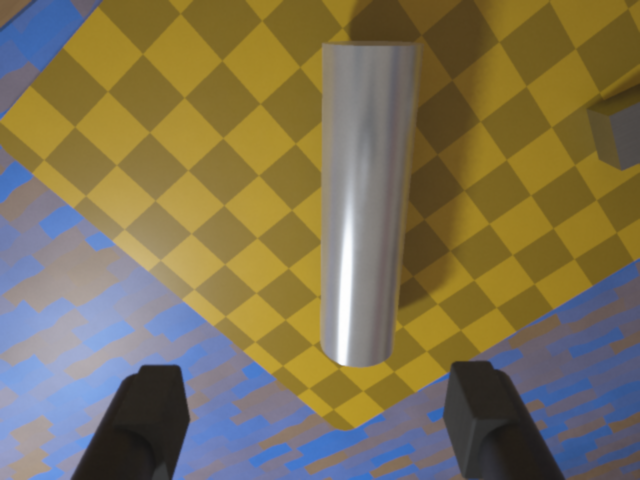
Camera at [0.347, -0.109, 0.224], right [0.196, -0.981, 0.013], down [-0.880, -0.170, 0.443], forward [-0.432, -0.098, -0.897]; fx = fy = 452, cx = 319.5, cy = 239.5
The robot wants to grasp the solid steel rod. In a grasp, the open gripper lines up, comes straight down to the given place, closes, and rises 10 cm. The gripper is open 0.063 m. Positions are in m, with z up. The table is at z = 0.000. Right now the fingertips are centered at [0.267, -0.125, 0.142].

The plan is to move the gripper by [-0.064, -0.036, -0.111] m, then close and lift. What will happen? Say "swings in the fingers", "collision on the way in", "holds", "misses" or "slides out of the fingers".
slides out of the fingers

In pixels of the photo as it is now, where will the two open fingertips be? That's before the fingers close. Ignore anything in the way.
[299, 334] and [417, 333]

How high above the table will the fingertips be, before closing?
0.031 m
